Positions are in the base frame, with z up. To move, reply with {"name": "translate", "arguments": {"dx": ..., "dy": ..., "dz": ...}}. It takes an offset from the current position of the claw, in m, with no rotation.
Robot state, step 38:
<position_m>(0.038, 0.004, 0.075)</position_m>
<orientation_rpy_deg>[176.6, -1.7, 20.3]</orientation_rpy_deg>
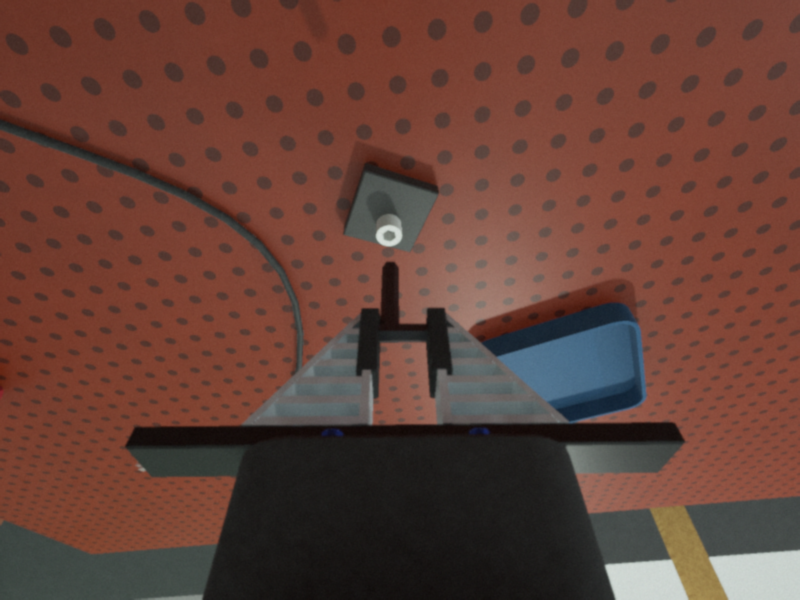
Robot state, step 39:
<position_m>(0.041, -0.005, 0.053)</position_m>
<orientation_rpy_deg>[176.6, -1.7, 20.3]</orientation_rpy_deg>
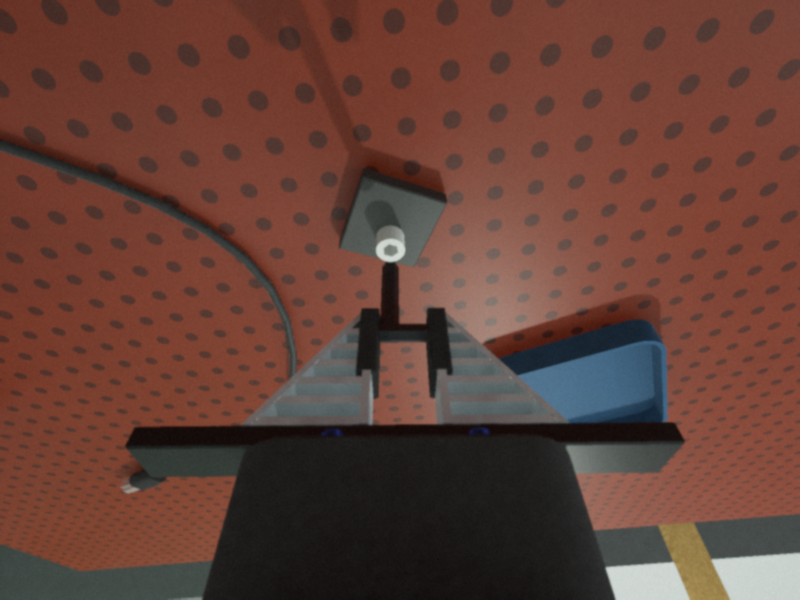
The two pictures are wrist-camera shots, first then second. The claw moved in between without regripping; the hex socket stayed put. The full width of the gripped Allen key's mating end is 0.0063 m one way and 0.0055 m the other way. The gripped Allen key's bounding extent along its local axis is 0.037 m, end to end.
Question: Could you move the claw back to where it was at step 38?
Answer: {"name": "translate", "arguments": {"dx": -0.003, "dy": 0.009, "dz": 0.022}}
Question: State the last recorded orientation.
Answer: [176.6, -1.7, 20.3]
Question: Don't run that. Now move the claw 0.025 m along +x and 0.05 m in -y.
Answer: {"name": "translate", "arguments": {"dx": 0.025, "dy": -0.050, "dz": 0.000}}
